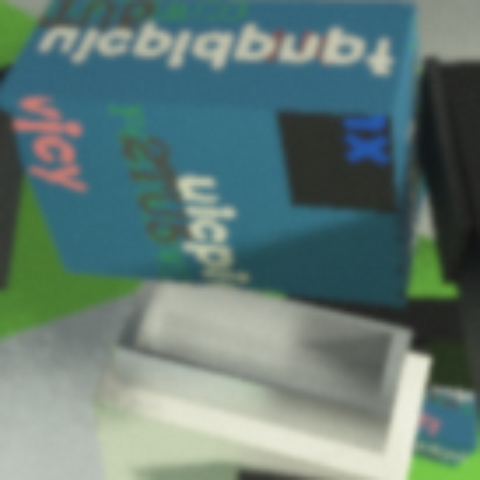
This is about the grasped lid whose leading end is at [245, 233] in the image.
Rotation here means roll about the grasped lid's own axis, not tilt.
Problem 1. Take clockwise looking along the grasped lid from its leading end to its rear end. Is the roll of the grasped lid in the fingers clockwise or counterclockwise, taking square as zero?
counterclockwise
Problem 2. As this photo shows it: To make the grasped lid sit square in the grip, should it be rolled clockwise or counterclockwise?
counterclockwise
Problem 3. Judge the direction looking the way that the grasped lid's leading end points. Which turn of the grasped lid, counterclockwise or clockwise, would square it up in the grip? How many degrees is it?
counterclockwise, 15 degrees
